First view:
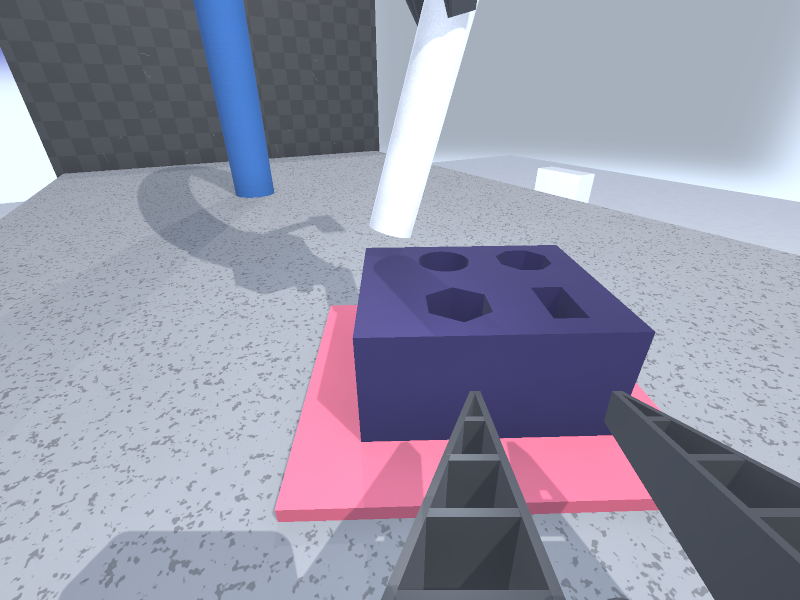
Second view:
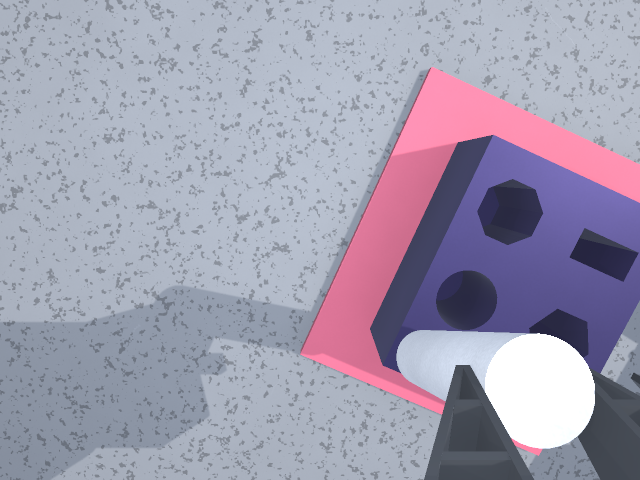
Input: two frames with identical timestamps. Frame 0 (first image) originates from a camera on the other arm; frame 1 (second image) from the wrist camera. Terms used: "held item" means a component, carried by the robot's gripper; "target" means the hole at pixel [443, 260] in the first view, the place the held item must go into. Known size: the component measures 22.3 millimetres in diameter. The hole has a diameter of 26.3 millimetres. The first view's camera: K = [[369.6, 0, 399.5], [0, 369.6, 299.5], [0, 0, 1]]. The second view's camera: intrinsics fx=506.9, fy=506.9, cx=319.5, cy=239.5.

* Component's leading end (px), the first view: (390, 230)
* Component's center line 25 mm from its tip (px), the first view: (402, 182)
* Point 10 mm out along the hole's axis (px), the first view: (444, 242)
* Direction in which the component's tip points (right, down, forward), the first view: [-0.27, 0.90, 0.35]
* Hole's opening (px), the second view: (466, 300)
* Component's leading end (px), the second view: (423, 357)
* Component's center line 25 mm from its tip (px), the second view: (439, 362)
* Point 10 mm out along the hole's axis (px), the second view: (473, 306)
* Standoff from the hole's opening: 12.9 mm
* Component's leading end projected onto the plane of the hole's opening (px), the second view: (417, 346)
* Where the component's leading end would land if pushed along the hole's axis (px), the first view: (390, 254)
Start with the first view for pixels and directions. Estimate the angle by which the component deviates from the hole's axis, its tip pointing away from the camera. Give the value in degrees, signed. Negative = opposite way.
-8
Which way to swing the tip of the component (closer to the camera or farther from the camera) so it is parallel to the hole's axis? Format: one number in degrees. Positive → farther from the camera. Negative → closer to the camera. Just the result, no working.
+8
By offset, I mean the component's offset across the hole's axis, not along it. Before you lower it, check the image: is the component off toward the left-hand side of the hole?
Yes
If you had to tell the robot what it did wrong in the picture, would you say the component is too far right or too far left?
I'd say it's too far left.
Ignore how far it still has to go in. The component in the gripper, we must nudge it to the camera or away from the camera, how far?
To the camera, 8.4 mm.
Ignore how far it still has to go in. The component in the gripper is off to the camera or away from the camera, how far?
Away from the camera, 8.4 mm.
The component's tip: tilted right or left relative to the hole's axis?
Left
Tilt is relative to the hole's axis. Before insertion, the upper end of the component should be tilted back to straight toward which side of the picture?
Left
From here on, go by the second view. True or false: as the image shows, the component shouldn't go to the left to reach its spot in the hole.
True
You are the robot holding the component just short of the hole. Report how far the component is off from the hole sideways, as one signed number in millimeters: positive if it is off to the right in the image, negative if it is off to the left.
-20.6 mm
